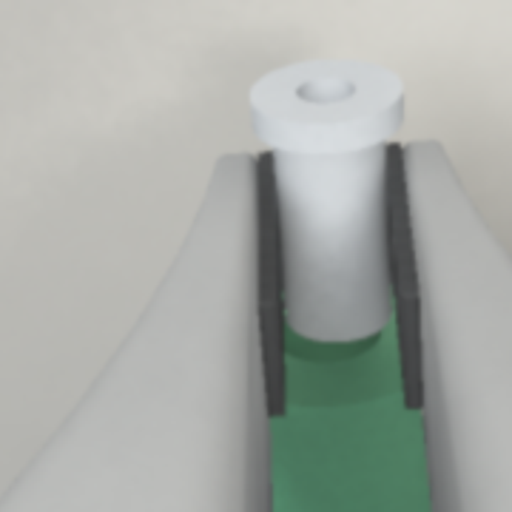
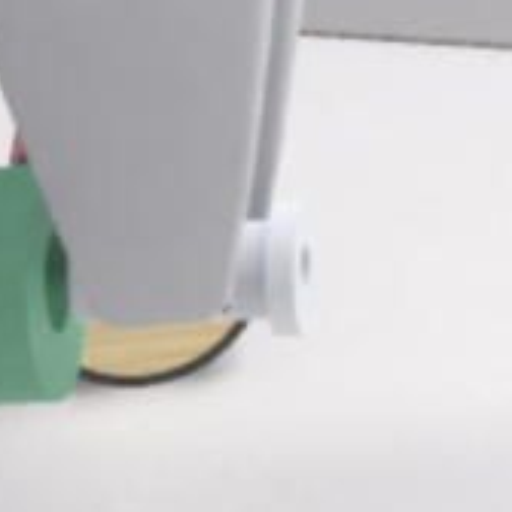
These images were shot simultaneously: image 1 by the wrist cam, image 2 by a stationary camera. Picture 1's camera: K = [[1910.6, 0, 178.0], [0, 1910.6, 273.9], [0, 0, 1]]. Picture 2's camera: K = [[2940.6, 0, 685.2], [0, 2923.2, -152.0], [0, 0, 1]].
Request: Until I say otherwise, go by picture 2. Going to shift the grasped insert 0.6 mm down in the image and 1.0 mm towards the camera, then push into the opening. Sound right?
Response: No. That move goes the wrong way. Tilt the grasped insert's rear end 2° up in the image, pivoting on its leading end. Move the grasped insert 0.6 mm down in the image and 1.0 mm away from the camera. Then guide it straight in.
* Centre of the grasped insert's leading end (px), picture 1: (338, 313)
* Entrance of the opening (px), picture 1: (327, 331)
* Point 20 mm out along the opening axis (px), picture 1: (309, 60)
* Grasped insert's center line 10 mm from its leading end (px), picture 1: (330, 178)
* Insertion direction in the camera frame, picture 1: [0.09, 0.84, 0.53]
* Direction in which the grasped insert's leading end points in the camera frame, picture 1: [0.09, 0.86, 0.50]
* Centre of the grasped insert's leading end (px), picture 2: (80, 273)
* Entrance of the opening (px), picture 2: (57, 282)
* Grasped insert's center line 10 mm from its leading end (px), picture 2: (219, 270)
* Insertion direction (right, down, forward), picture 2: [-1.00, 0.06, 0.04]
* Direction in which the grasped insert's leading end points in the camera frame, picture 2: [-1.00, 0.02, 0.04]
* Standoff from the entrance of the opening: 1.9 mm
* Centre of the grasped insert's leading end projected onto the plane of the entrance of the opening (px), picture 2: (53, 274)
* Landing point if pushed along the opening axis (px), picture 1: (340, 337)
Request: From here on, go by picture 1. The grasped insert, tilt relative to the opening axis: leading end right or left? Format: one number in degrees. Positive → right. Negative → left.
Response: 0
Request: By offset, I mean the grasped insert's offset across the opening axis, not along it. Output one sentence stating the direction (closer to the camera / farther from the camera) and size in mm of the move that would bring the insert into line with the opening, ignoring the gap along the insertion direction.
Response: Move it 0.8 mm farther from the camera.
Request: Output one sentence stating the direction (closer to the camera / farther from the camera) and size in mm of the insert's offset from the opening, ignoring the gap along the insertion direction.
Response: The insert is 0.8 mm closer to the camera.
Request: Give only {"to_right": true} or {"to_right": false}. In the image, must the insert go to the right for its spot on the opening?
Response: {"to_right": false}
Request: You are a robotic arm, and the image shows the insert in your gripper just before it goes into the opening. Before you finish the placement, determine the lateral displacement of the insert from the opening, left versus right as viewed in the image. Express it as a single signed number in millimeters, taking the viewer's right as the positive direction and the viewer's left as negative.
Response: +0.8 mm
